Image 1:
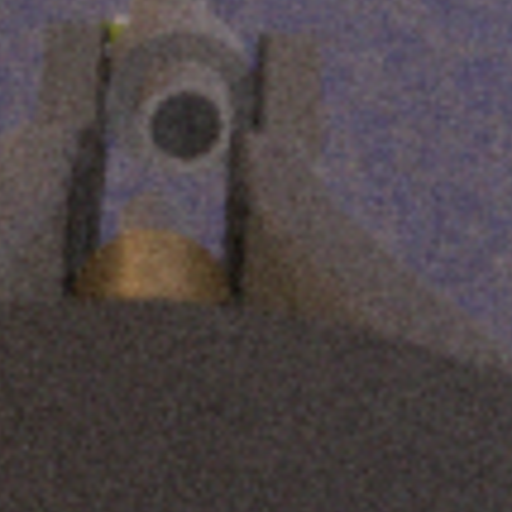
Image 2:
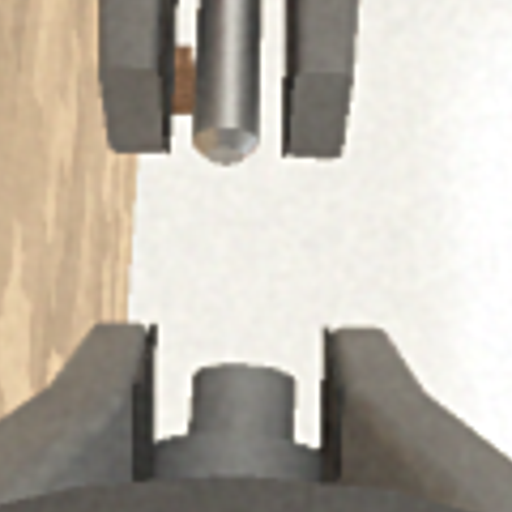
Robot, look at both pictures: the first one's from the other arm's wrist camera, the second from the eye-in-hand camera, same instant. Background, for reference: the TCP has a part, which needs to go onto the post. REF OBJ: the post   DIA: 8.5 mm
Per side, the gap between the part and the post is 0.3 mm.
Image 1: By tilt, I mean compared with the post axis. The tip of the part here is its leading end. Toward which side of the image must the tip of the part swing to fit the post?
Left
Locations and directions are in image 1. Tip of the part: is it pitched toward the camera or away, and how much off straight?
Away, 5°
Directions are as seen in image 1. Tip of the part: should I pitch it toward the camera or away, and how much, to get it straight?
Toward, 5°
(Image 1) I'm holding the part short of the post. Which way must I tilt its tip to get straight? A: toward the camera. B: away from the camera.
A
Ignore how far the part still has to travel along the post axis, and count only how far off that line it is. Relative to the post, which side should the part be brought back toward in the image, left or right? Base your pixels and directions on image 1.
Left
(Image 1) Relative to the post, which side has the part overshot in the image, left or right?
Right
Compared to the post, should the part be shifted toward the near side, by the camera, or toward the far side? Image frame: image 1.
Toward the far side, 4.8 mm.
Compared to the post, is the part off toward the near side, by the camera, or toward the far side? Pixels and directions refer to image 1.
Toward the near side, 4.8 mm.
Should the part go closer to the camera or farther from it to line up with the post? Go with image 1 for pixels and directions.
Farther
